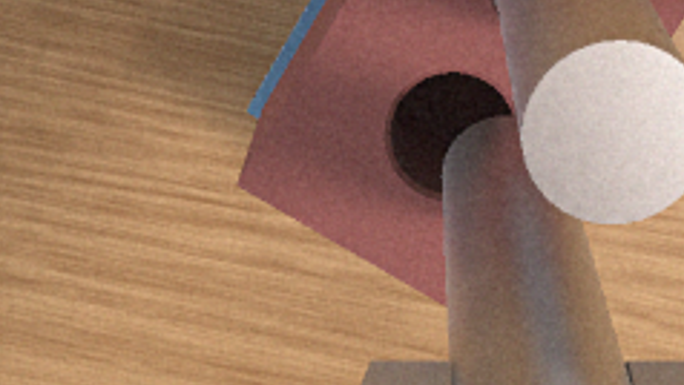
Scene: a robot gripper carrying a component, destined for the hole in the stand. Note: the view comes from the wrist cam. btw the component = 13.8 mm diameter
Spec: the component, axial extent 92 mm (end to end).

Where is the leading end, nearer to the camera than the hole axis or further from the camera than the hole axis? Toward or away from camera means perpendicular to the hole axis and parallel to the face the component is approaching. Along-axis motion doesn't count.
Further

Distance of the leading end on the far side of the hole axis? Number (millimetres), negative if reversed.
4.9

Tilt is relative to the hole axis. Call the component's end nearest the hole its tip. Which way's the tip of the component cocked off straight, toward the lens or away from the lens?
Away

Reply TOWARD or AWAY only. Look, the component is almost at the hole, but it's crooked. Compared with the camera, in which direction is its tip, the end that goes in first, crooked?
AWAY
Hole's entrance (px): [452, 135]
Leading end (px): [503, 177]
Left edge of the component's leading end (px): [442, 183]
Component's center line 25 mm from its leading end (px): [514, 244]
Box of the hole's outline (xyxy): [390, 73, 515, 196]
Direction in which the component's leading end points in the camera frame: [0.00, -0.39, 0.92]
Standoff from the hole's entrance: 1.4 mm
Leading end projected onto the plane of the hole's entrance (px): [503, 173]
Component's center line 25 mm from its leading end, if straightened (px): [513, 252]
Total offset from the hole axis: 7.1 mm
